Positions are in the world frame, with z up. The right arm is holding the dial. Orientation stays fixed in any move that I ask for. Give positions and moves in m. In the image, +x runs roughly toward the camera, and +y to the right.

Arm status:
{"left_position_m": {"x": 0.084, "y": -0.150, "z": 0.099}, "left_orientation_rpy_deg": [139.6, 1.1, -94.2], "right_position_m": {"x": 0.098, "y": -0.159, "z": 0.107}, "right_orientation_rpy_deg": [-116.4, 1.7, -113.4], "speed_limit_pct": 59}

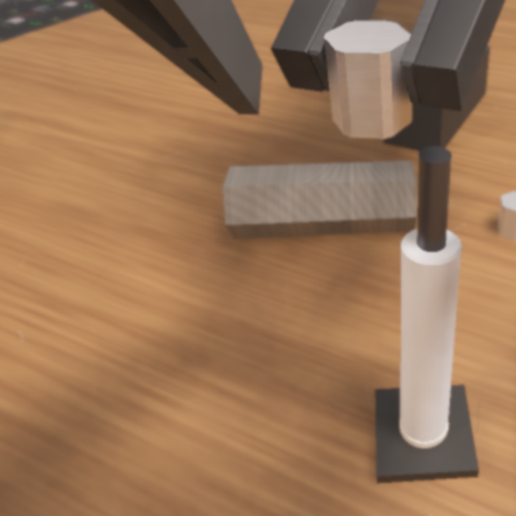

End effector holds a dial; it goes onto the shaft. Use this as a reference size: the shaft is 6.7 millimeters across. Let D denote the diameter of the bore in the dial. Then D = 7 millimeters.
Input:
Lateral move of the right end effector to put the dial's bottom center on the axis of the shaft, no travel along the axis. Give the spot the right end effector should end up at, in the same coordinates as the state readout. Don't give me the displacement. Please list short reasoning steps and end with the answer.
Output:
Now at {"x": 0.098, "y": -0.159, "z": 0.107}
Move by {"x": -0.005, "y": 0.012, "z": 0.000}
x: 0.098 - 0.005 = 0.093
y: -0.159 + 0.012 = -0.147
z: 0.107 + 0.000 = 0.107
Answer: {"x": 0.093, "y": -0.147, "z": 0.107}

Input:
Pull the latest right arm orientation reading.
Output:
[-116.4, 1.7, -113.4]
